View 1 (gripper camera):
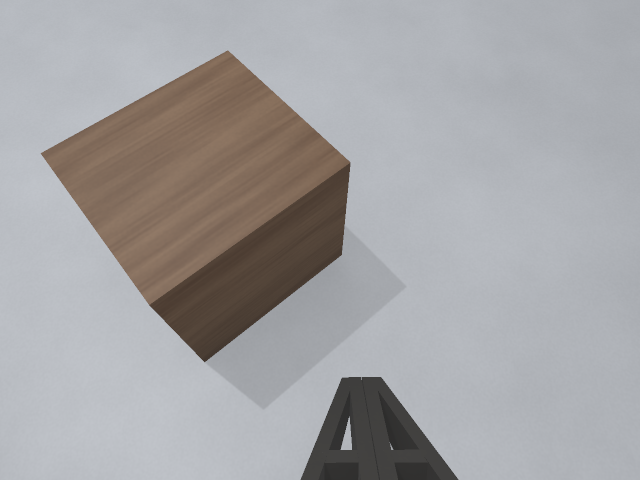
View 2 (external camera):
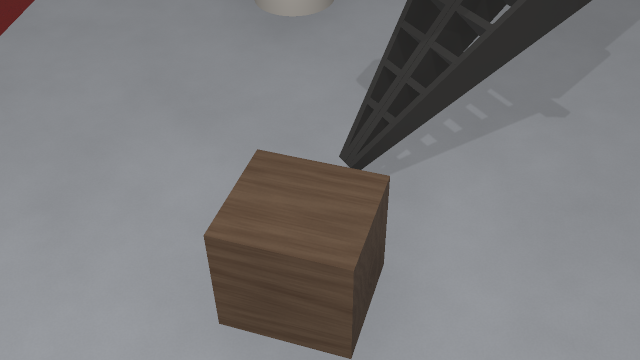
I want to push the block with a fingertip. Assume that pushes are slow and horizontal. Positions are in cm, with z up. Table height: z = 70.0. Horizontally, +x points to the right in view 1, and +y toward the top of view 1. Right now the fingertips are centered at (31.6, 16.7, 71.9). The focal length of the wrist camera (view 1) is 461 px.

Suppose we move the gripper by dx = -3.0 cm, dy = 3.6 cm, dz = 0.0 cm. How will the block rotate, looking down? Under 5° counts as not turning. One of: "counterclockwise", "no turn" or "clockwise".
no turn

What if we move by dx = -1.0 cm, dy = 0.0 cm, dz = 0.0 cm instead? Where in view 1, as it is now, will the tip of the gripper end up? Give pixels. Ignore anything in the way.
(318, 387)
